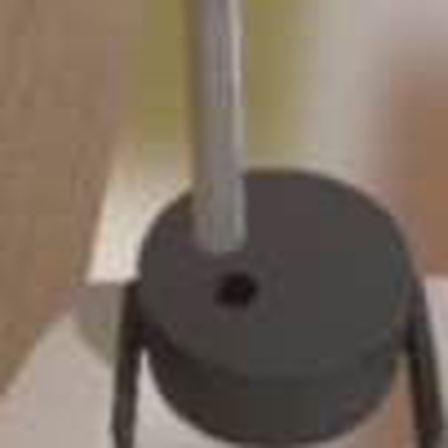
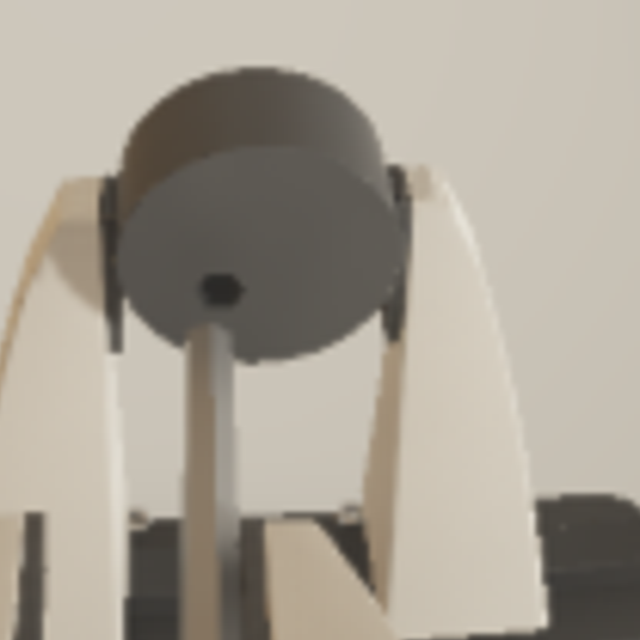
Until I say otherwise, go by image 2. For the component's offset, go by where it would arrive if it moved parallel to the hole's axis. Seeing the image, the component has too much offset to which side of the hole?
The left

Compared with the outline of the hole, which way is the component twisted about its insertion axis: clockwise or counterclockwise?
It's twisted counterclockwise.

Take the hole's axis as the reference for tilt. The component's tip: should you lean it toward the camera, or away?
toward
